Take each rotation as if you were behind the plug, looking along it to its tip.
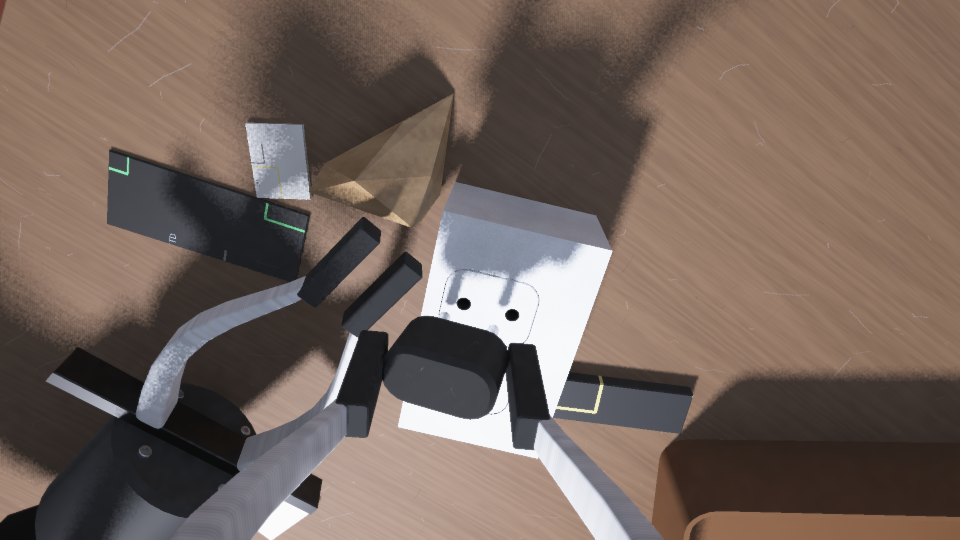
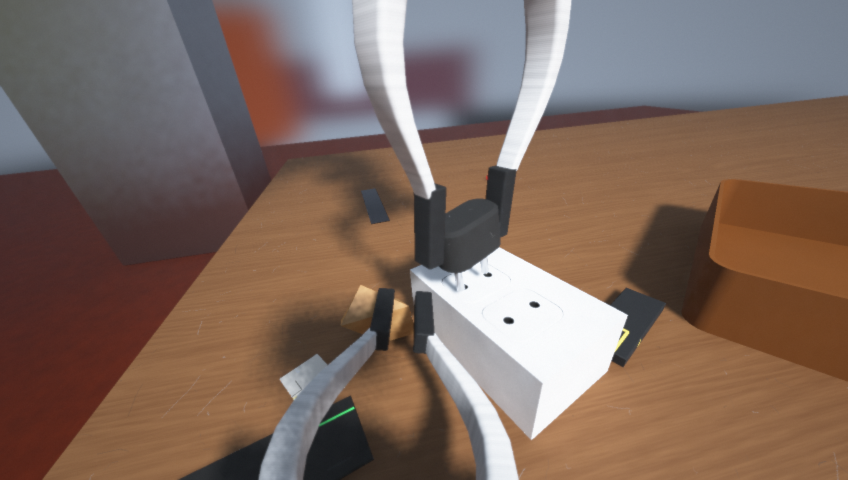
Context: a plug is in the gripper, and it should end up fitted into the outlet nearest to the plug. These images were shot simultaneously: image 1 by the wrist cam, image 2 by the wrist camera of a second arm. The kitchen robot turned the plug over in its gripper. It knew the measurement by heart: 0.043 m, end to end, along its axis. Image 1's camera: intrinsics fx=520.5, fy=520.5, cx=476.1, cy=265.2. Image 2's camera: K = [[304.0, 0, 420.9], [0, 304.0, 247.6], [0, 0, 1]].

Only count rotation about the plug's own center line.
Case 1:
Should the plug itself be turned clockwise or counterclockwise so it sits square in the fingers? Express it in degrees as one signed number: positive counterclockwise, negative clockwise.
4
